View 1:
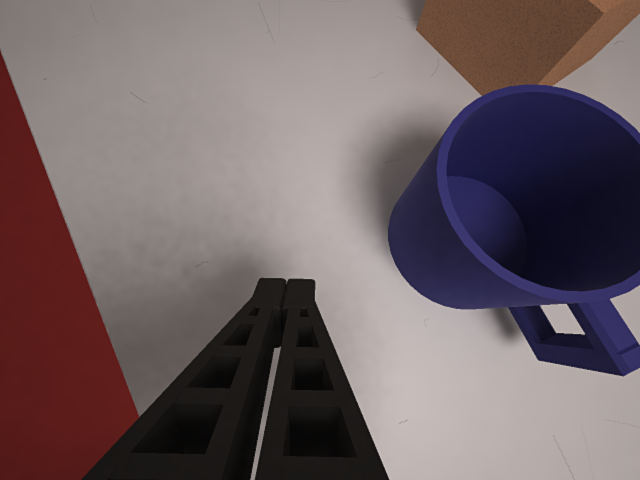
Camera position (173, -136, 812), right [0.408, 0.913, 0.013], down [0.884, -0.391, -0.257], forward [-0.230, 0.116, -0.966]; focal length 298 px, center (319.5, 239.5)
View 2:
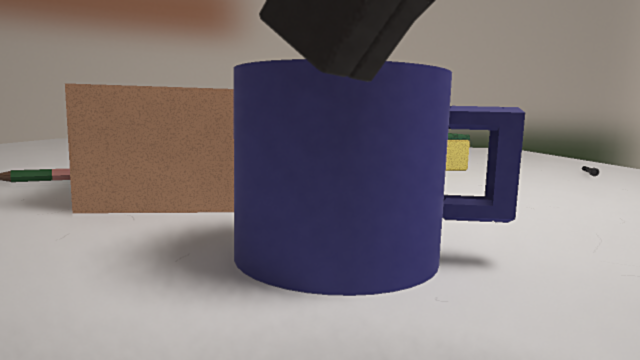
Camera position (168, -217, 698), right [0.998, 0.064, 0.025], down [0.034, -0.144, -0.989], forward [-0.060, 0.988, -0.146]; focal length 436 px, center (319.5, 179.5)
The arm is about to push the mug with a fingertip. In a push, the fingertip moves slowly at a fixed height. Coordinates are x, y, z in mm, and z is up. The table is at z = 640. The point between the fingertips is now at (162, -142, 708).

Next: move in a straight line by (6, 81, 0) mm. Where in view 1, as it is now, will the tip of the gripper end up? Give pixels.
(497, 220)

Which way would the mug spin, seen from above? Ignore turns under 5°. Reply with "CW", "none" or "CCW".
none
